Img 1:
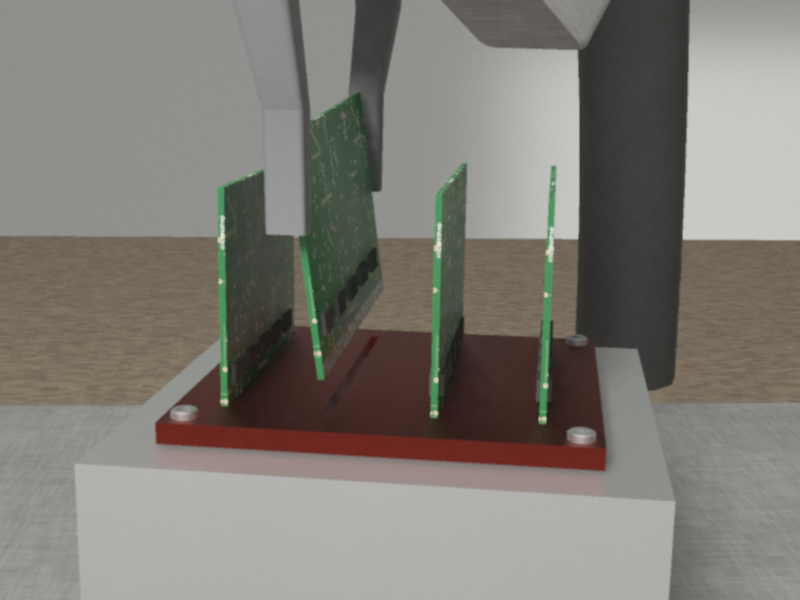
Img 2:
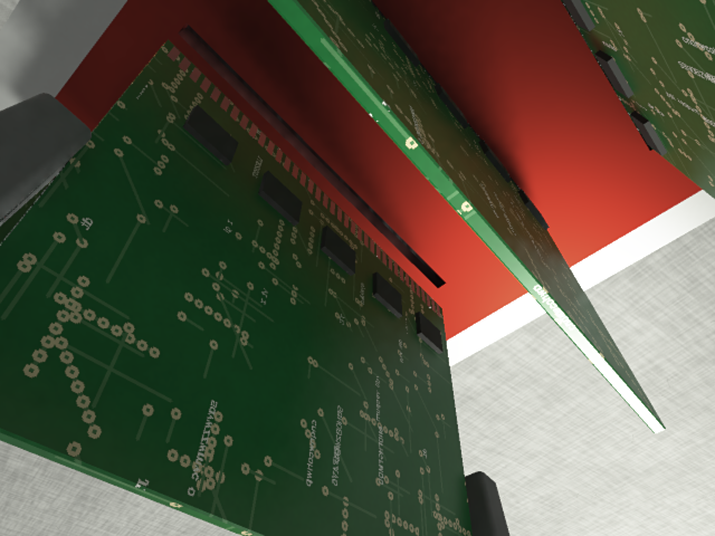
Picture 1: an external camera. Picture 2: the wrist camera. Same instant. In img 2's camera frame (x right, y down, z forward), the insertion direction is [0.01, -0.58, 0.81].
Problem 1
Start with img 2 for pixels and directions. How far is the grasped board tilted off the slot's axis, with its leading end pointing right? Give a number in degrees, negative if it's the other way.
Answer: 1
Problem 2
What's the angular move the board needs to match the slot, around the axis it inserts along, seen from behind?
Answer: 3 degrees counterclockwise
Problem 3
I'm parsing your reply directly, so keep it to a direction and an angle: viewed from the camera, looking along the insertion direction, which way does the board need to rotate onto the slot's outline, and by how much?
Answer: counterclockwise 3°
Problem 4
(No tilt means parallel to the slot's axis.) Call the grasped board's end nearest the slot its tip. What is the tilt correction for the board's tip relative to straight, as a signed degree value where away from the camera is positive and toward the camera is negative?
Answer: +8°
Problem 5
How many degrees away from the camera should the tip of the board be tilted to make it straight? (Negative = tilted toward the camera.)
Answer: 8°
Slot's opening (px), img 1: (354, 369)
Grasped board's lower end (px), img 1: (354, 330)
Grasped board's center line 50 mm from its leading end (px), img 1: (331, 150)
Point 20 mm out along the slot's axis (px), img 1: (354, 299)
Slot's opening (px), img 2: (332, 177)
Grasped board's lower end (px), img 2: (330, 203)
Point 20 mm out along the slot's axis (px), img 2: (328, 227)
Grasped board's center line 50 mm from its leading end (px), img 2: (304, 457)
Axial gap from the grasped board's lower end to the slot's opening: 11.3 mm
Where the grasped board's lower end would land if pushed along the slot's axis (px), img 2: (332, 177)
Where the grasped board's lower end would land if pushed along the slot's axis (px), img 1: (354, 369)
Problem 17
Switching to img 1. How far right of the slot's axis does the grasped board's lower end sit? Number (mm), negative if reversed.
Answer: 0.0
